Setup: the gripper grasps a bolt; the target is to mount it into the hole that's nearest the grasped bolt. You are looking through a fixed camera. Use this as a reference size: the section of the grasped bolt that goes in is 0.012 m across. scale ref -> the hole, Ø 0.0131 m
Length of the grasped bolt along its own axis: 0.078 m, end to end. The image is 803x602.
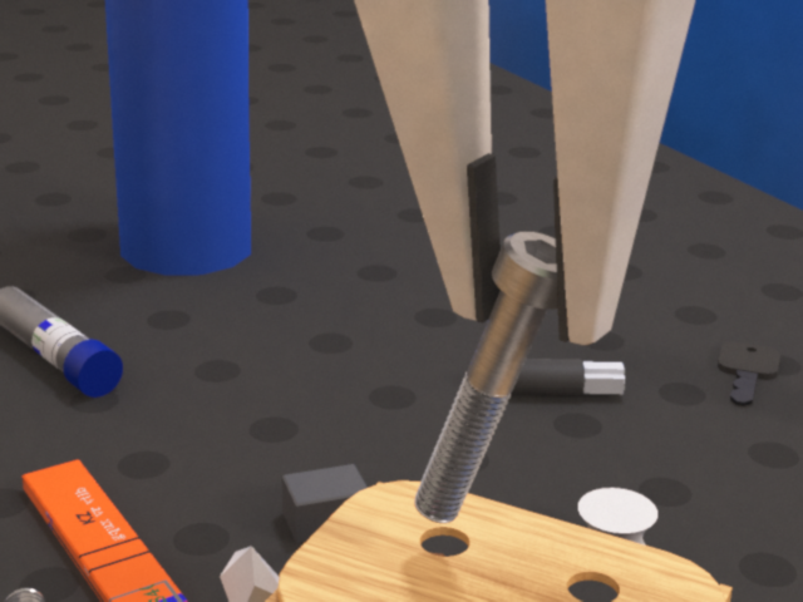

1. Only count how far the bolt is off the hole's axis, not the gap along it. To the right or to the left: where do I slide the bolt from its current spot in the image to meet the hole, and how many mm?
To the right, 2.8 mm
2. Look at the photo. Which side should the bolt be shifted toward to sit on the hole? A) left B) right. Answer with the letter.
B
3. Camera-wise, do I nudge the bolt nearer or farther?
farther
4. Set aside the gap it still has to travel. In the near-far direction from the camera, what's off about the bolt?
It's too near the camera.
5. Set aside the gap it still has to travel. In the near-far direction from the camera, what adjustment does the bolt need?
Move it farther from the camera.
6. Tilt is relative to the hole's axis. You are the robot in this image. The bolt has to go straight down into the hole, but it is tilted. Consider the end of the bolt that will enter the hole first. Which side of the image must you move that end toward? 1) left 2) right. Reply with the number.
2
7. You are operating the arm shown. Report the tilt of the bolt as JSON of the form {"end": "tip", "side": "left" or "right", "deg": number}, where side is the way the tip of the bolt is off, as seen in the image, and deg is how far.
{"end": "tip", "side": "left", "deg": 16.4}
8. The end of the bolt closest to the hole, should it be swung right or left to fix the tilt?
It should be swung right.
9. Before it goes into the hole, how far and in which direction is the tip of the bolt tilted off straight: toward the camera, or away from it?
5.3° away from the camera
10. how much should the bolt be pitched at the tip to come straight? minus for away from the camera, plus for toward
+5.3°
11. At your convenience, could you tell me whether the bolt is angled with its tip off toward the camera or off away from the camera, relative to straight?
Away
